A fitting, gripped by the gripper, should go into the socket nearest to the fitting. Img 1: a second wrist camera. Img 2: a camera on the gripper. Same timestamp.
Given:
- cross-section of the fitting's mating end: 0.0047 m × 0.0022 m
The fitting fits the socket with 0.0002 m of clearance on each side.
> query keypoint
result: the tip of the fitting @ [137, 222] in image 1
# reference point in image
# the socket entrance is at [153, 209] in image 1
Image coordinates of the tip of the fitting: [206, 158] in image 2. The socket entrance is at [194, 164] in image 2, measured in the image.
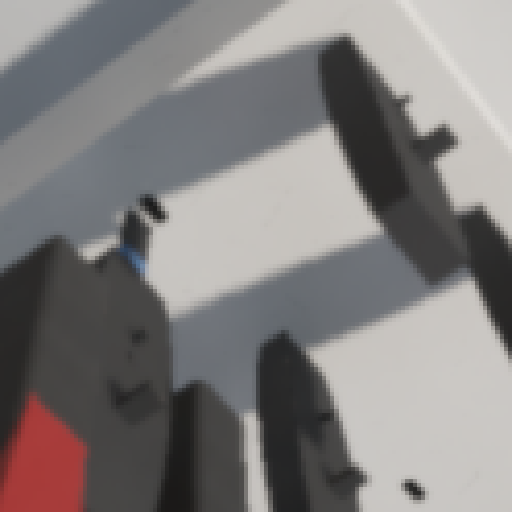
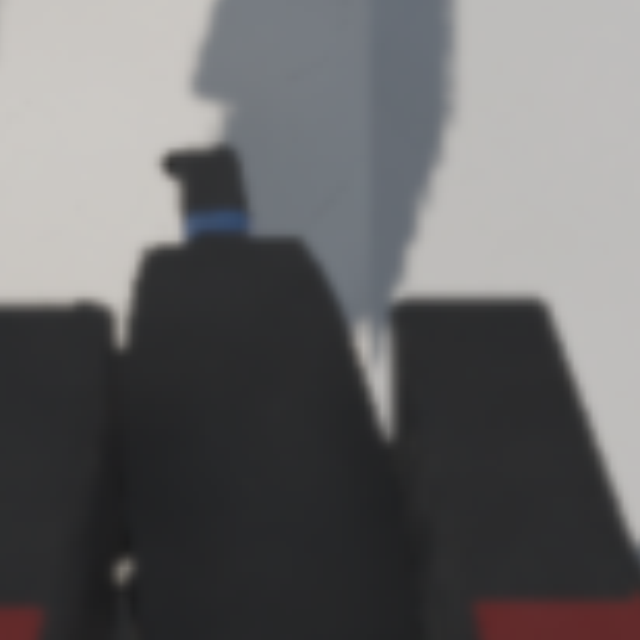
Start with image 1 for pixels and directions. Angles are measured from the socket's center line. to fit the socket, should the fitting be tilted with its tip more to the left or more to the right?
left
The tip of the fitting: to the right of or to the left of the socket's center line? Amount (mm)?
Left, 2 mm
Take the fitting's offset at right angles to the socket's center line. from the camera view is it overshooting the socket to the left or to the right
to the left
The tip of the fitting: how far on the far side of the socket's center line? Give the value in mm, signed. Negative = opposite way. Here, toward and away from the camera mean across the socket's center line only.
0
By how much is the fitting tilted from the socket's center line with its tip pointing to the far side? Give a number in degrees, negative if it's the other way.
3.7
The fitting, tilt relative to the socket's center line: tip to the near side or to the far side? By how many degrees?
Far side, 3.7°
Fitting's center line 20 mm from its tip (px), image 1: [122, 307]
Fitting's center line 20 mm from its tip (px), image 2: [229, 318]
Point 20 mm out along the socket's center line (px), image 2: [185, 321]
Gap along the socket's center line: 3 mm
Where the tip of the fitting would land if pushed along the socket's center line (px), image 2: [207, 141]
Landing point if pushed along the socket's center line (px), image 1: [138, 212]
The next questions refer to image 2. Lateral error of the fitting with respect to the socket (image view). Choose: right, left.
Right
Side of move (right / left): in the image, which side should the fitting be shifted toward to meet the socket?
Left
